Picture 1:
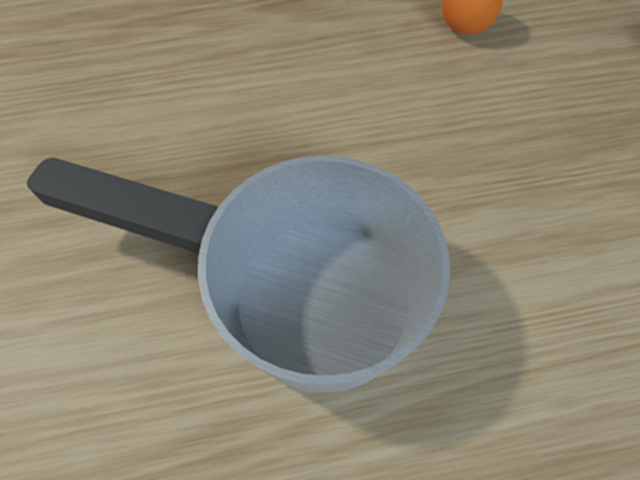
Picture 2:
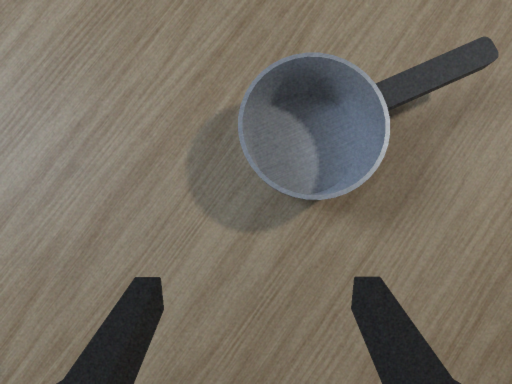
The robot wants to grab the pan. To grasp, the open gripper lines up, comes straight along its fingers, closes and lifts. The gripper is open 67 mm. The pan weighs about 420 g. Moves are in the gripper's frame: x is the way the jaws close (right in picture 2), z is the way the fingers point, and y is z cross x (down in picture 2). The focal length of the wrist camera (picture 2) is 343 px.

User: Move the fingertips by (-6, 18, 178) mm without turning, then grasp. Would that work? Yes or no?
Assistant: No

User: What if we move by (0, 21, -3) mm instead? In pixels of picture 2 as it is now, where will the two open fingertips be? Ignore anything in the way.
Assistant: (165, 349) and (350, 348)

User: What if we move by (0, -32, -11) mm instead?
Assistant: (143, 223) and (372, 222)

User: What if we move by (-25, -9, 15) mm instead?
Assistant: (106, 252) and (278, 251)

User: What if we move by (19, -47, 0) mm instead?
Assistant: (208, 162) and (424, 161)

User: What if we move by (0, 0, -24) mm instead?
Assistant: (140, 343) and (374, 343)

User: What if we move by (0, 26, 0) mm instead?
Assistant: (168, 352) and (346, 352)

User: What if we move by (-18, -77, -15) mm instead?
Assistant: (42, 58) and (319, 57)

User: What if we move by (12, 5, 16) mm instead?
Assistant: (204, 281) and (371, 281)
